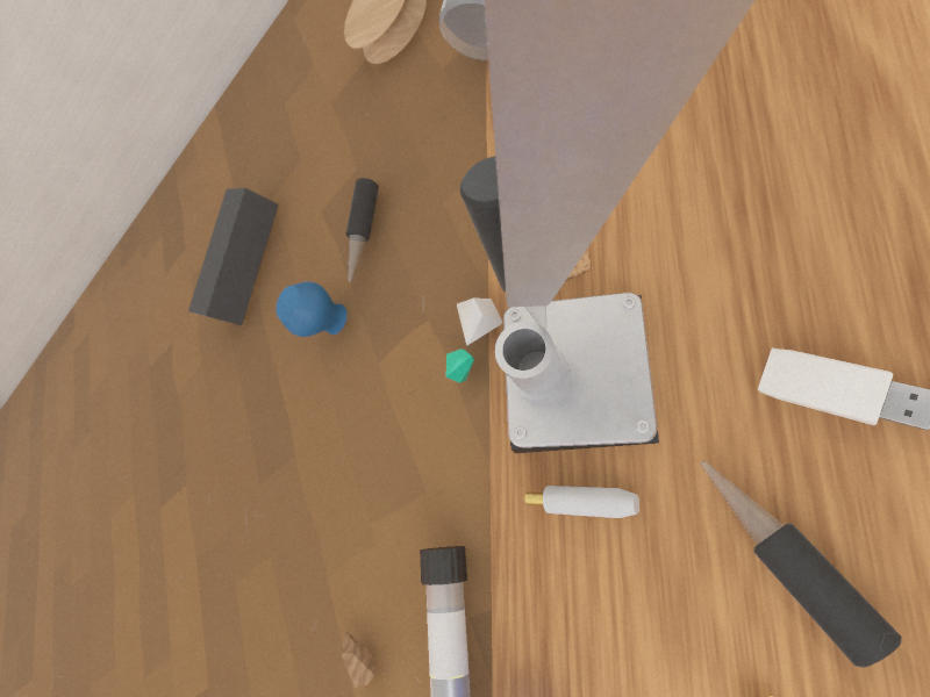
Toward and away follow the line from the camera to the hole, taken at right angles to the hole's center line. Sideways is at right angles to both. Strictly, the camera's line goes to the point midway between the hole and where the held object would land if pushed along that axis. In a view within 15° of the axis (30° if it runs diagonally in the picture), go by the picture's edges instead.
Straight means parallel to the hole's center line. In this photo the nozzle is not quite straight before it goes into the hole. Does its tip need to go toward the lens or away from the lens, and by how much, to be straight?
Away from the lens, 12°

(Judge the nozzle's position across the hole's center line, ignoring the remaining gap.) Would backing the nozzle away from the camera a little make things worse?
Yes

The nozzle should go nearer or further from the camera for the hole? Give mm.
Nearer, 3.2 mm.

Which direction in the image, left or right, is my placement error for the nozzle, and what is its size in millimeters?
Right, 9.3 mm

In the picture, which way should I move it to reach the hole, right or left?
left
